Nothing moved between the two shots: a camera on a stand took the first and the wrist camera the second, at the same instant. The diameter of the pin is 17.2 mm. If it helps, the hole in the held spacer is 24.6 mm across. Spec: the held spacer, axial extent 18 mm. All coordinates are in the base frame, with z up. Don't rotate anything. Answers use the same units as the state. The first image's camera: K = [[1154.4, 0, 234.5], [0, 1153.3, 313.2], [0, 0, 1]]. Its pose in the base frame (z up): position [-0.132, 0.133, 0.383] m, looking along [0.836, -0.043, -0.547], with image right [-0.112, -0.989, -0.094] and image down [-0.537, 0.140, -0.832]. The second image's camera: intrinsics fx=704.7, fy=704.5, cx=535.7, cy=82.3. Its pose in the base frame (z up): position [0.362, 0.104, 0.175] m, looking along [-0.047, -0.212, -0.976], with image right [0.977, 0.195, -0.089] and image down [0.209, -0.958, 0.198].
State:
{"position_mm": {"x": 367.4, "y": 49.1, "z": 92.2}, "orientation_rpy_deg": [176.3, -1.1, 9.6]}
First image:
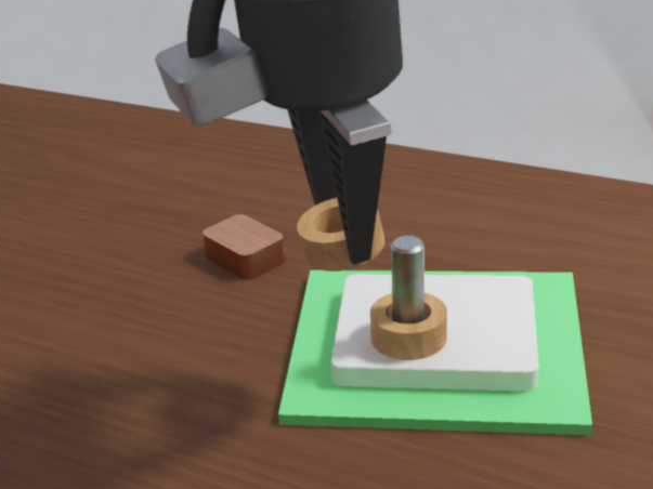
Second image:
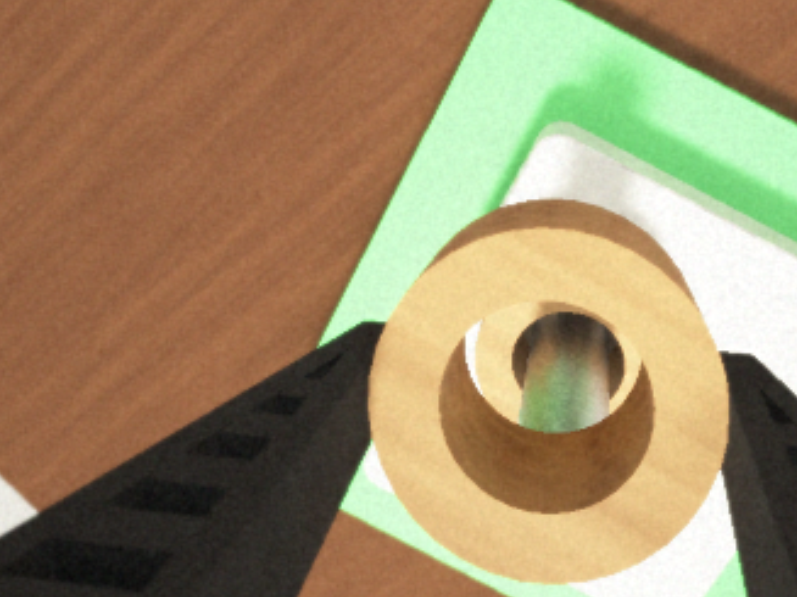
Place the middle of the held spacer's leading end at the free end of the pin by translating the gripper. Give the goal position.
{"x": 374.4, "y": 15.2, "z": 86.1}

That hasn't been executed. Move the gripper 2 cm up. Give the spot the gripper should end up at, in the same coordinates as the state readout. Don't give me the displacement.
{"x": 367.4, "y": 49.1, "z": 112.2}
